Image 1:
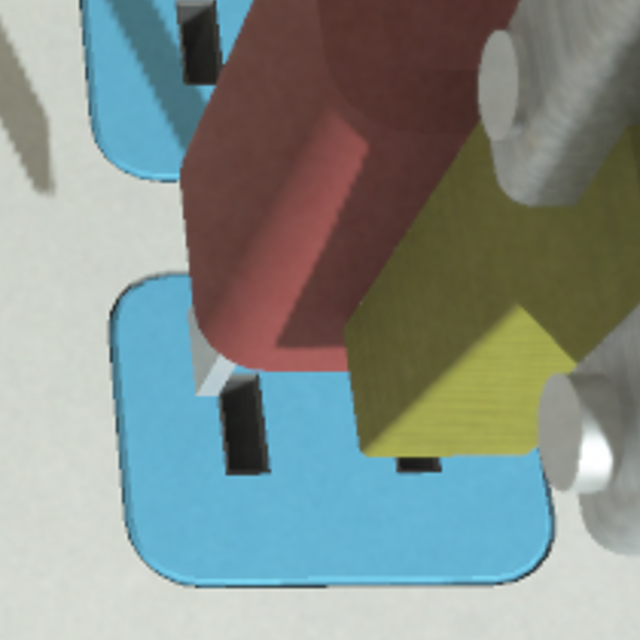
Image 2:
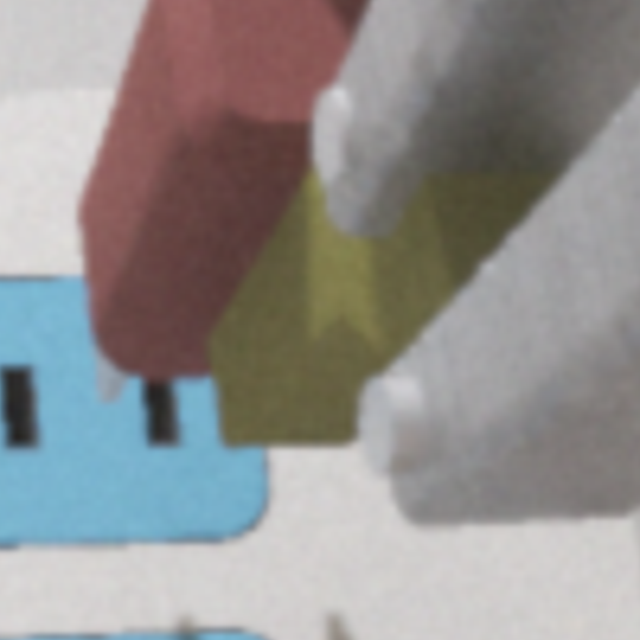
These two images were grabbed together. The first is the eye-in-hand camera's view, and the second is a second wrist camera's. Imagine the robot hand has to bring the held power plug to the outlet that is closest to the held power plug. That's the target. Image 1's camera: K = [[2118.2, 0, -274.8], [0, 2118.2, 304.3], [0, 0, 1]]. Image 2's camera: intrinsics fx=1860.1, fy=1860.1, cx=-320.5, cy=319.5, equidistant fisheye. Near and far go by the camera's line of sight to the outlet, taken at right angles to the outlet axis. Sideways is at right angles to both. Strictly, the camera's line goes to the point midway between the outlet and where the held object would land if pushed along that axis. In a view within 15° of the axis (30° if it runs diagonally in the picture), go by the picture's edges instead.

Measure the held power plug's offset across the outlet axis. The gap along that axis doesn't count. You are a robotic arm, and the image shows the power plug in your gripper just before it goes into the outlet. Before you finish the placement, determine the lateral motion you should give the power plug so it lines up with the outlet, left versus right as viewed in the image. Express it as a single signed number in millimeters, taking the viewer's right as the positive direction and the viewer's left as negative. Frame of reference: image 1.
+5.2 mm

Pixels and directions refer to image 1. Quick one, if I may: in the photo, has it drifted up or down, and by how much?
Up, 0.9 mm
